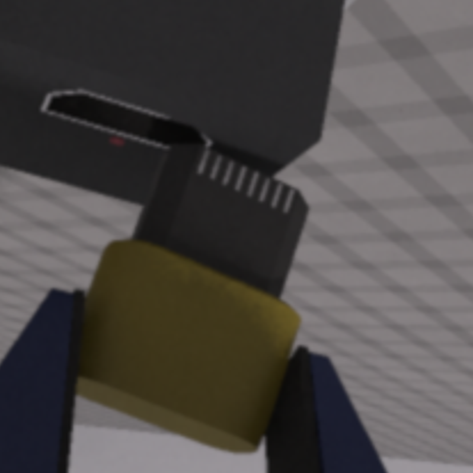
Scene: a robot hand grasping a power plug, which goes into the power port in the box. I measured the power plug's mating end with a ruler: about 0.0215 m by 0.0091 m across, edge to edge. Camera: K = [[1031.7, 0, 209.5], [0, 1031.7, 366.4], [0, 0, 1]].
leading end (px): (240, 177)
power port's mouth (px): (130, 121)
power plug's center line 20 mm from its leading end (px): (195, 307)
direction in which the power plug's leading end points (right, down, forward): [0.31, -0.92, 0.24]
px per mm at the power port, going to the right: 7.4
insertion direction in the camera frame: [0.18, -0.97, 0.17]
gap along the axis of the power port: 3.2 mm
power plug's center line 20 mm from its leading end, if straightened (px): (214, 315)
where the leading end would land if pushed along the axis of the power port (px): (244, 156)

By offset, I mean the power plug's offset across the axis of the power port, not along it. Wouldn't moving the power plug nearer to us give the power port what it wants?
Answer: Yes

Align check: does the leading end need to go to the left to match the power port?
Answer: yes

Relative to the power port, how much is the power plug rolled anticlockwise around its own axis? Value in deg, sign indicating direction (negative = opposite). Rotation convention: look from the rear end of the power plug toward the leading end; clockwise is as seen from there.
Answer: 0.5

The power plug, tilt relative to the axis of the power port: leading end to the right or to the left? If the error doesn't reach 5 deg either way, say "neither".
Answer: right

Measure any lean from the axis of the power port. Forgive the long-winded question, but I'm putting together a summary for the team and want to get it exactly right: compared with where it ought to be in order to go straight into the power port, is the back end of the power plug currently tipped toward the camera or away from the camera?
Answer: Toward

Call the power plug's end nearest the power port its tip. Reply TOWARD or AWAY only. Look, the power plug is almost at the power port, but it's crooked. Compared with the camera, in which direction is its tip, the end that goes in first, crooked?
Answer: AWAY
